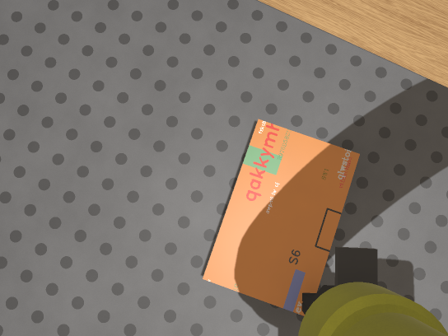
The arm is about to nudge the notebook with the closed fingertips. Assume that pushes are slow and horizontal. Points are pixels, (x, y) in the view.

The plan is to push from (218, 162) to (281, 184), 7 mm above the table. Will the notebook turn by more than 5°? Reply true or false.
true
